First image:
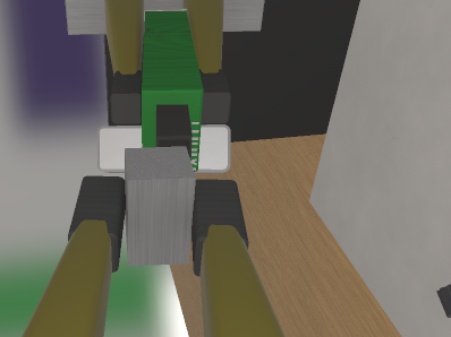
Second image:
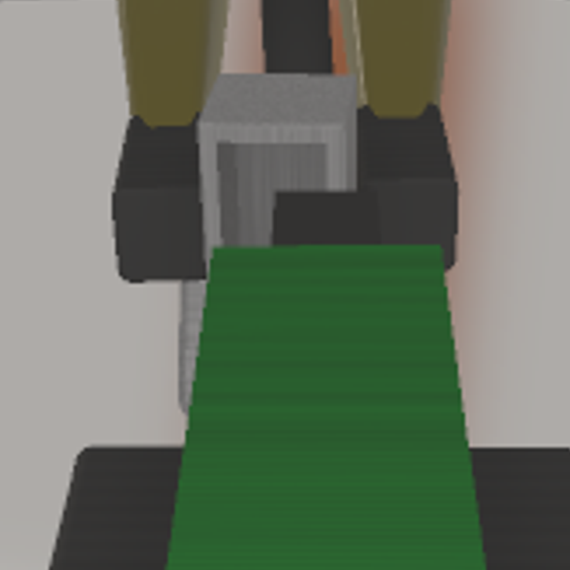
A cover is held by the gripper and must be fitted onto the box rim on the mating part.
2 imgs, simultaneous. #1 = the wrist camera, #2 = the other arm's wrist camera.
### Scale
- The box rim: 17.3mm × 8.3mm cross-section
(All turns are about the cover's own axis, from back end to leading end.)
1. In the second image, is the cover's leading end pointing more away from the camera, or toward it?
Toward
